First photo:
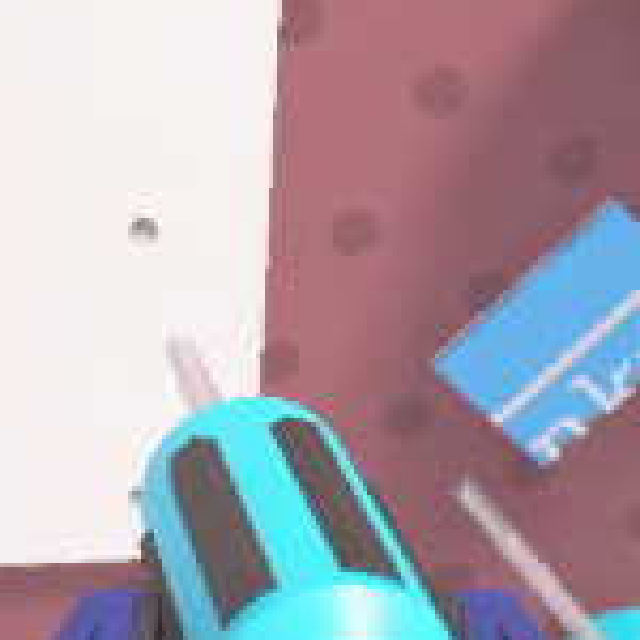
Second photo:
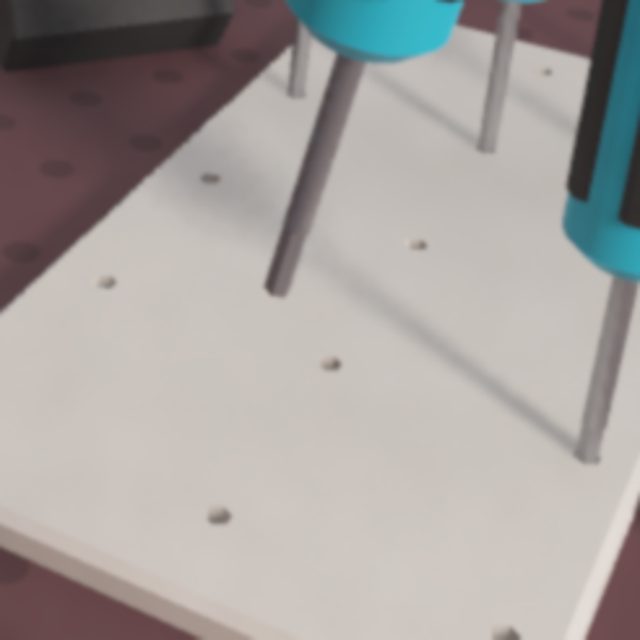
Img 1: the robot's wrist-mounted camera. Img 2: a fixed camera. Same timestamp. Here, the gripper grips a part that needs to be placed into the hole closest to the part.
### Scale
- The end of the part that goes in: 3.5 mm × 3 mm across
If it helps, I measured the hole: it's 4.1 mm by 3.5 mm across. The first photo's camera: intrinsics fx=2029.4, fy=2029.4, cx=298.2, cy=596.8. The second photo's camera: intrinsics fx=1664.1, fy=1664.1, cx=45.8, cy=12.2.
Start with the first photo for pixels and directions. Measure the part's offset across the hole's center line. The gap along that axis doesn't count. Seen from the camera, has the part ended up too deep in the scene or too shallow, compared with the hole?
Too shallow

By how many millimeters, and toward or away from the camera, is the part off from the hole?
4.4 mm toward the camera.

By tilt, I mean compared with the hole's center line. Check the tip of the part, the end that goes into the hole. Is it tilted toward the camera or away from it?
Away from it

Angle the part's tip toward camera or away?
toward

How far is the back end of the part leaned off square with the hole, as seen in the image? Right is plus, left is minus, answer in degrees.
3°

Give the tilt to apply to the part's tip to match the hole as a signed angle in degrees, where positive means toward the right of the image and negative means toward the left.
+3°

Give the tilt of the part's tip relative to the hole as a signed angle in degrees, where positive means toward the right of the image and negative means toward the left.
-3°
